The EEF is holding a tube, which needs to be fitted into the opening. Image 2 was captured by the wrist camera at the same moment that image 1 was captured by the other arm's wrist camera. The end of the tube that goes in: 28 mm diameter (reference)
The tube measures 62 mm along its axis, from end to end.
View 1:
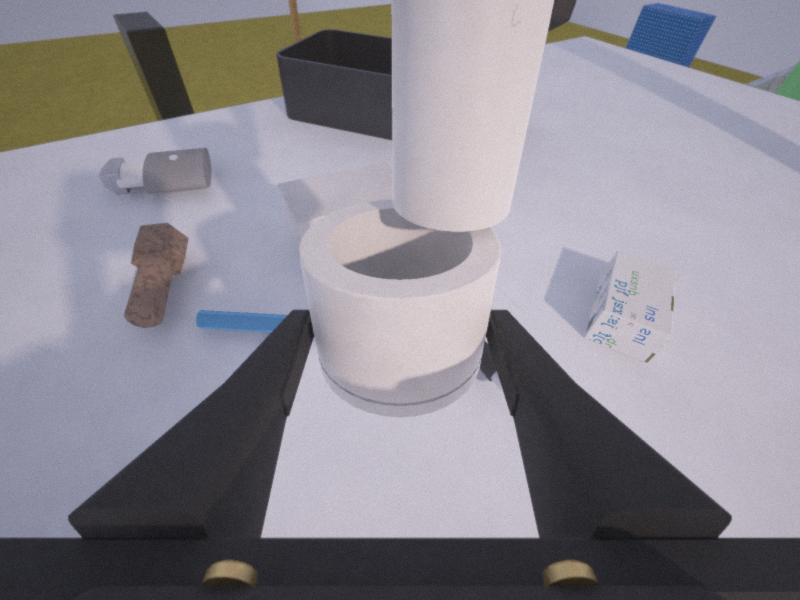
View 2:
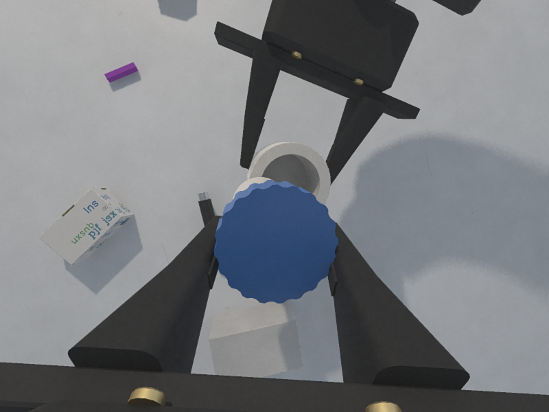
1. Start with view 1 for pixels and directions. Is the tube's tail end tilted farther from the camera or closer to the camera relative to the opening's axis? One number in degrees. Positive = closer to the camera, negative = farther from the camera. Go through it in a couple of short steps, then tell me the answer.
Tip at [450, 206]
30 mm back along its center line: [464, 61]
If it were straight, that would be at [462, 61]
The difference has a component of 0.7 px closer to the camera
At about 0.66 px/mm, that's 0.7 / 0.66 = 1.1 mm
Its tail end leans asin(1.1 / 30) = 2° that way, so its tip points farther from the camera
Final answer: +2
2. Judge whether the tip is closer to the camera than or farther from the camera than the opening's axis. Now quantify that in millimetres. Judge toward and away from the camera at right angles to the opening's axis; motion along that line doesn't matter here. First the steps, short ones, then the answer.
View 1: tip at [450, 206], opening at [400, 238]
View 2: tip at [259, 204], opening at [290, 184]
Let g be the gap along the axis, d the offset away from view 1's camera, and s the offset to the right in view 1
s ≈ 11.1 mm
In view 1 it looks 7.8 mm out along the axis: 0.88 g + 0.48 d - 0.04 s = 7.8
In view 2 it looks 17.6 mm across the axis (down is positive): 0.96 d + 0.29 s = 17.6
Solving: g = 1.2 mm, d = 15.0 mm
Final answer: 15.0 mm farther
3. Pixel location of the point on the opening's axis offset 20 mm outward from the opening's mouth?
[400, 141]
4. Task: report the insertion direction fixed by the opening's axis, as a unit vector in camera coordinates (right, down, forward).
[0.00, 0.79, 0.61]
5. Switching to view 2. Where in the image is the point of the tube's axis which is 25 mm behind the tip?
[264, 215]
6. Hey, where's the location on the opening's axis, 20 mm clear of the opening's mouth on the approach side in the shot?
[299, 192]
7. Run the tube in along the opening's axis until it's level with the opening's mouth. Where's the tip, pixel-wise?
[259, 203]
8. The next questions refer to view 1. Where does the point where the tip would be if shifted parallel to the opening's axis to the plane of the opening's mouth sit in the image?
[449, 210]
